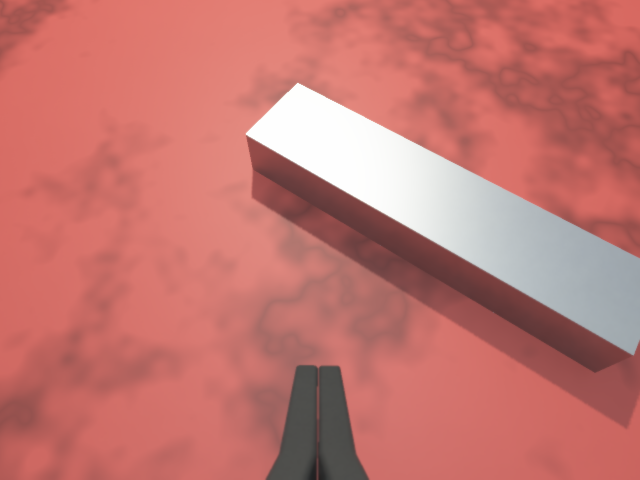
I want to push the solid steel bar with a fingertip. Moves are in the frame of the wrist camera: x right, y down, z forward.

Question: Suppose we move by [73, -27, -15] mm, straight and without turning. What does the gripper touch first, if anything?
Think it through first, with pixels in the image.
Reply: Path of the gripper's tip: [318, 382] to [639, 281]
Height above the table: 10 mm to 36 mm
Nothing is in the way.
Answer: Nothing
